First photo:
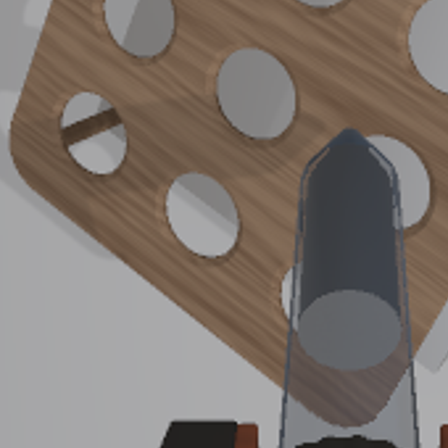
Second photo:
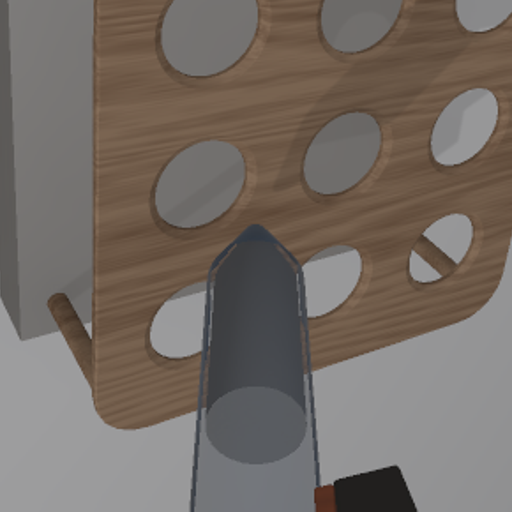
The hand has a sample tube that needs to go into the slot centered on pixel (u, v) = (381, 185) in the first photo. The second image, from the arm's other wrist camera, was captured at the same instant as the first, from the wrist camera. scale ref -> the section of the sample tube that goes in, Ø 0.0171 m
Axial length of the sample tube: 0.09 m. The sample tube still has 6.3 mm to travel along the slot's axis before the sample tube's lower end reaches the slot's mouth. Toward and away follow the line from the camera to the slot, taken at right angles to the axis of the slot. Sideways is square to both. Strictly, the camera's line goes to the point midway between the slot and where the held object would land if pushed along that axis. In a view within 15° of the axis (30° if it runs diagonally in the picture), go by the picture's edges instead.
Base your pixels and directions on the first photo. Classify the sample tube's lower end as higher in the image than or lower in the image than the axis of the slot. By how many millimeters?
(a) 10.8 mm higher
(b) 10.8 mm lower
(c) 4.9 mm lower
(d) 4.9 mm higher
a
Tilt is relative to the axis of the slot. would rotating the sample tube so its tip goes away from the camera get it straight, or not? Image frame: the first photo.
no
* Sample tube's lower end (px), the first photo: [349, 137]
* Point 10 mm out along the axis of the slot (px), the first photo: [359, 203]
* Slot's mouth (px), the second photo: [204, 188]
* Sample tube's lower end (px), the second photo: [255, 233]
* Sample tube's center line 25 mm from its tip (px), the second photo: [255, 316]
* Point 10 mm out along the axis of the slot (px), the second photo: [229, 216]
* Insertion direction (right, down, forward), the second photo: [-0.48, -0.41, 0.78]
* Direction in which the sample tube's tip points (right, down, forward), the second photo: [0.01, -0.41, 0.91]
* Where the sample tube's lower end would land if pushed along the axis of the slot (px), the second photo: [240, 216]
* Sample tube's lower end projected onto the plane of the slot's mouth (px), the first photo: [363, 128]
